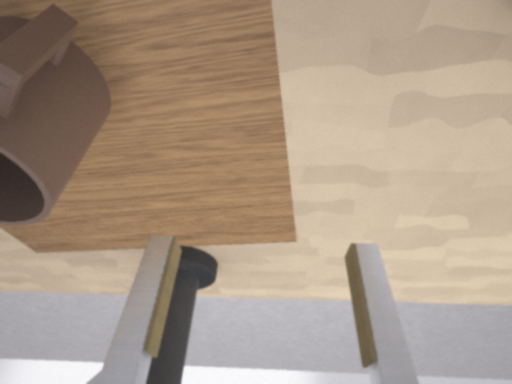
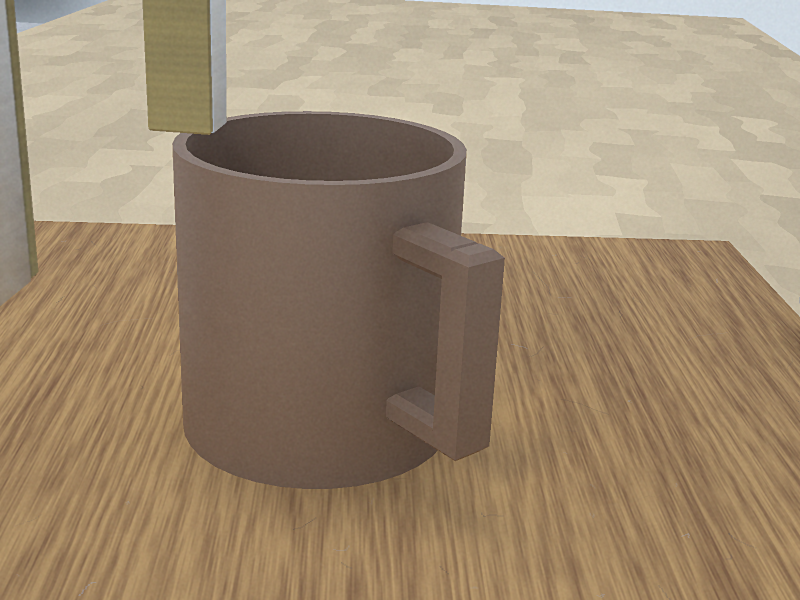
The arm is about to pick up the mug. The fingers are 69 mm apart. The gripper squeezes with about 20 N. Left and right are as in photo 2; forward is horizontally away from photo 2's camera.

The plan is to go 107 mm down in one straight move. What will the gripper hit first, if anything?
Nothing
